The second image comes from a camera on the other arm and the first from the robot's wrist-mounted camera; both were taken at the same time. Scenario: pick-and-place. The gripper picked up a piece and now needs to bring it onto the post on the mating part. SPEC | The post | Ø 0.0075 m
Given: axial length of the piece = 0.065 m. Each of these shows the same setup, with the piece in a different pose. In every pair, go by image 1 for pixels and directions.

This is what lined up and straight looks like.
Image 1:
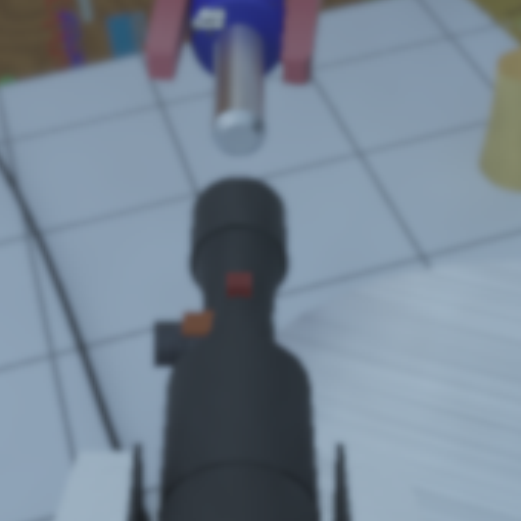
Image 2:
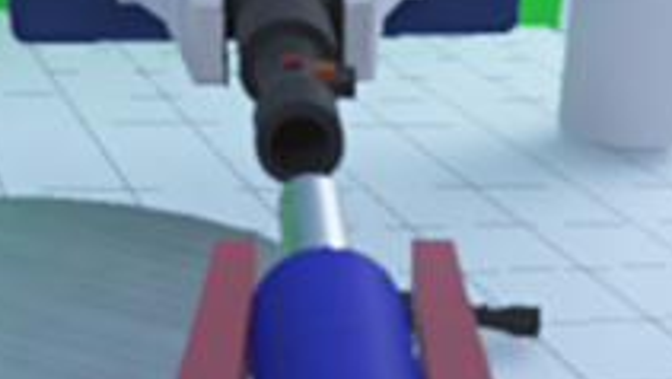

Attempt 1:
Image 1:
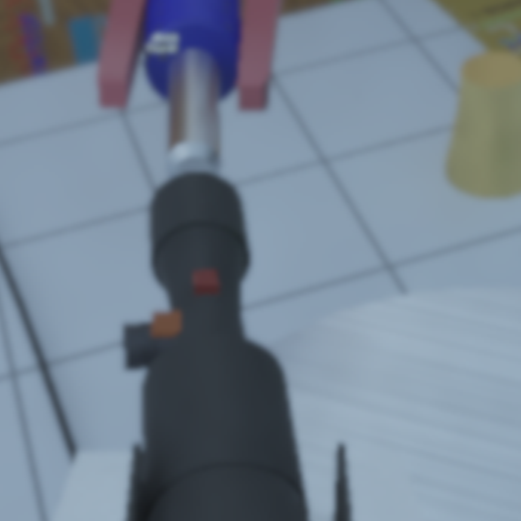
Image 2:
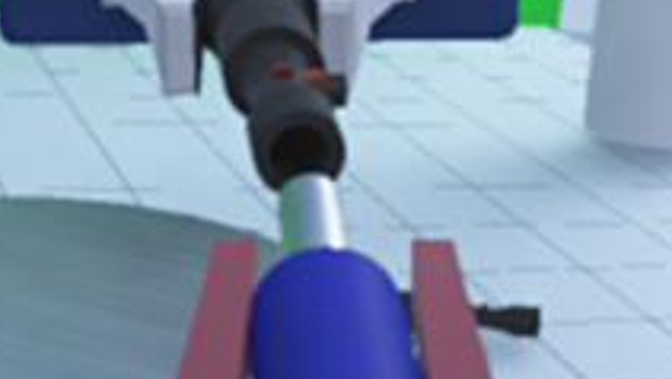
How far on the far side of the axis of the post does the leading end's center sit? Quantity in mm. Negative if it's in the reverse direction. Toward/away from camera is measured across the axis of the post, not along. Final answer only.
-1
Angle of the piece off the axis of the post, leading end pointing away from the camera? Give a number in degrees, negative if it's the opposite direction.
-0.6
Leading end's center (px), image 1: (195, 209)
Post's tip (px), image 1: (193, 171)

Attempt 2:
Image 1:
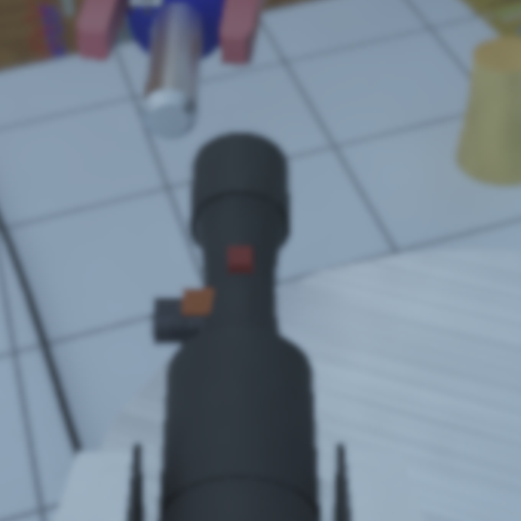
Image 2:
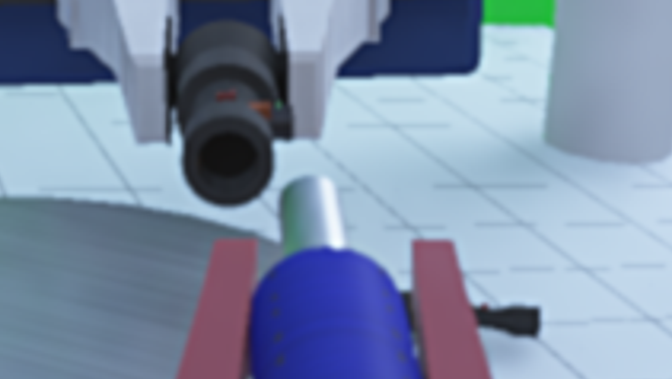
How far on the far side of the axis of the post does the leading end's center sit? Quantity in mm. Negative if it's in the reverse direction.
-1
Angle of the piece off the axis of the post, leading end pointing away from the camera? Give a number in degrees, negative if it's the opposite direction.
-9.0
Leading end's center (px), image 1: (240, 167)
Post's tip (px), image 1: (169, 119)

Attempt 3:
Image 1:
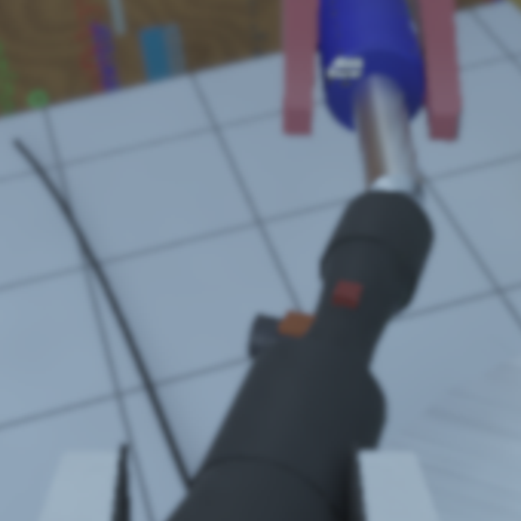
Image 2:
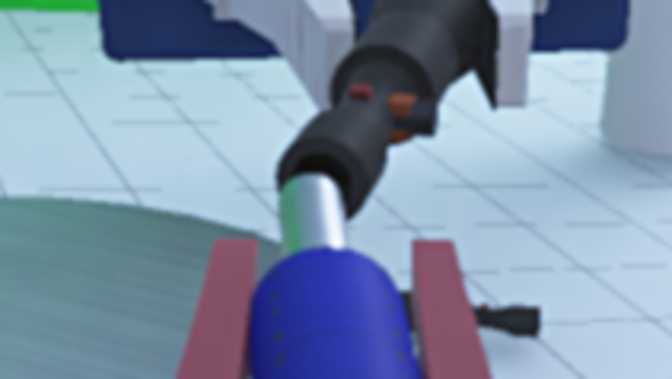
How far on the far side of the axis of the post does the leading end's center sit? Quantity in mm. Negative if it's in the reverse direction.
0
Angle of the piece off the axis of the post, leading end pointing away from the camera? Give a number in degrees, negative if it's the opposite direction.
4.6
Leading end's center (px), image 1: (387, 228)
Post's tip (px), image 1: (397, 205)
